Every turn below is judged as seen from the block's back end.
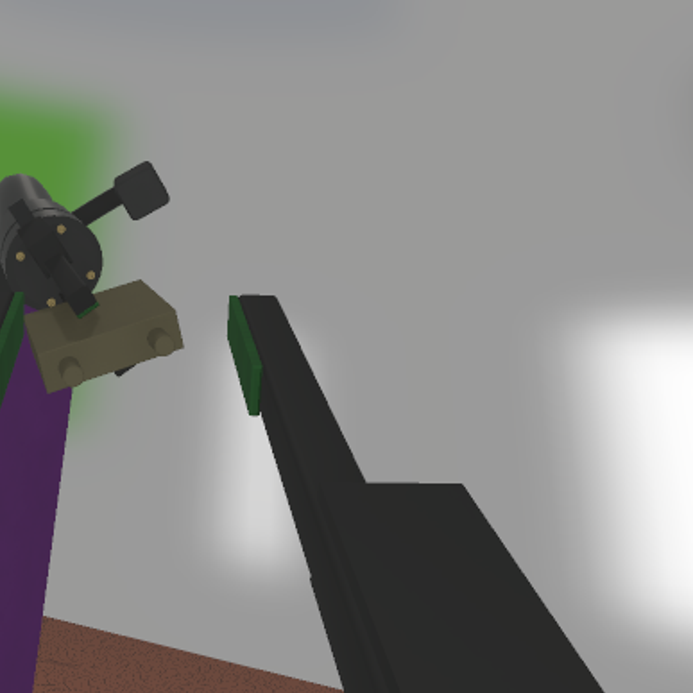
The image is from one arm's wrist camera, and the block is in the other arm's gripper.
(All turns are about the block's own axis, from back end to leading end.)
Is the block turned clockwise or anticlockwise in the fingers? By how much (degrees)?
Anticlockwise, 18°

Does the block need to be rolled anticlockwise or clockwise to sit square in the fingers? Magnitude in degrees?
Clockwise, 18°
